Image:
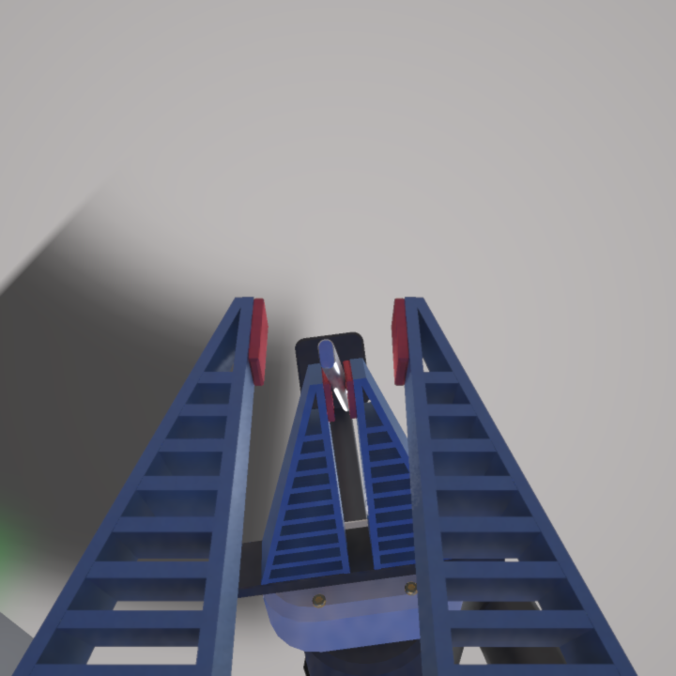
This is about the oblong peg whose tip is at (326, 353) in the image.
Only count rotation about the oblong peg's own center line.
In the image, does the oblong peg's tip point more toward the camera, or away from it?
toward
